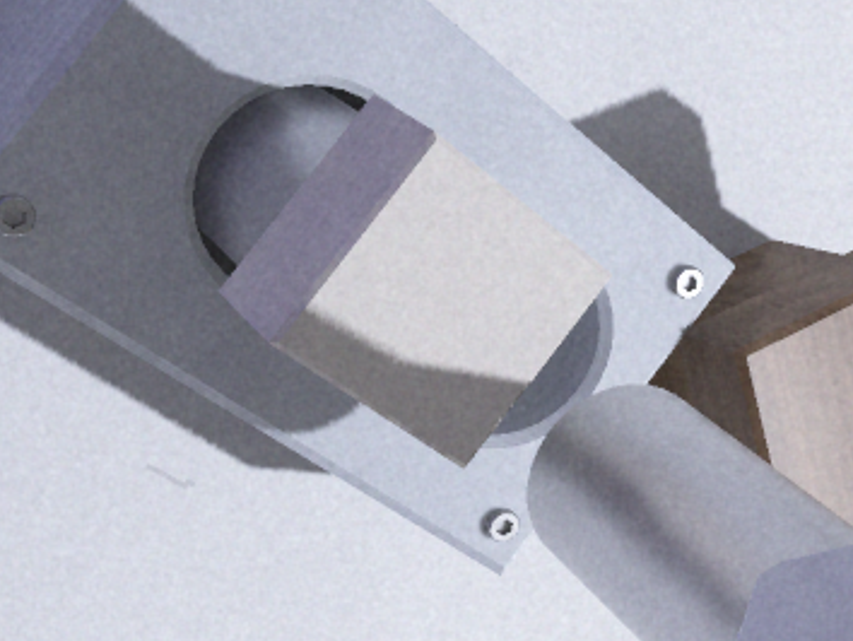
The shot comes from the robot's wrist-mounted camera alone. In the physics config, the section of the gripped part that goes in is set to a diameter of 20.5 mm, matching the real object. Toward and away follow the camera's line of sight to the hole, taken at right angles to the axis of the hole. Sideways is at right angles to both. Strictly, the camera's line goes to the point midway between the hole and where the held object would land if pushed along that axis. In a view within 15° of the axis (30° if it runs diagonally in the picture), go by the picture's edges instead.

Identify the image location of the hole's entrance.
x=511, y=343
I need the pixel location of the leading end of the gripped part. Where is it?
x=611, y=470
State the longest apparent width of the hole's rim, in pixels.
205 px
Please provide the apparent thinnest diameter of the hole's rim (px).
178 px
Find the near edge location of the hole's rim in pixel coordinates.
x=439, y=284
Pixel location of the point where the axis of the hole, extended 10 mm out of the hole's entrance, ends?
x=547, y=371
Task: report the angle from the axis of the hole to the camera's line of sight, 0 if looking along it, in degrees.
30.4°
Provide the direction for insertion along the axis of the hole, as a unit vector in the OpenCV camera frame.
[-0.56, -0.34, 0.75]
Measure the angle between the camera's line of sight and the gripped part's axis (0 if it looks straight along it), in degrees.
35.0°
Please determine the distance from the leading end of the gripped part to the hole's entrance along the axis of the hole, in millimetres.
28.9 mm
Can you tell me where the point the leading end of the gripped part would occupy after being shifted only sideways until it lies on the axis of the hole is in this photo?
x=625, y=431
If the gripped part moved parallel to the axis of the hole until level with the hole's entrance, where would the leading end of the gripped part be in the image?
x=499, y=378
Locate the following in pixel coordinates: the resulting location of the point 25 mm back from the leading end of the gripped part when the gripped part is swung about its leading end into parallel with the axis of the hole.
x=731, y=569
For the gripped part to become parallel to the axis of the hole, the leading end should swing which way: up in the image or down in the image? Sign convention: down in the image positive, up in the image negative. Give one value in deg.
0.7
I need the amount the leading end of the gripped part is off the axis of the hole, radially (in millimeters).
4.3 mm
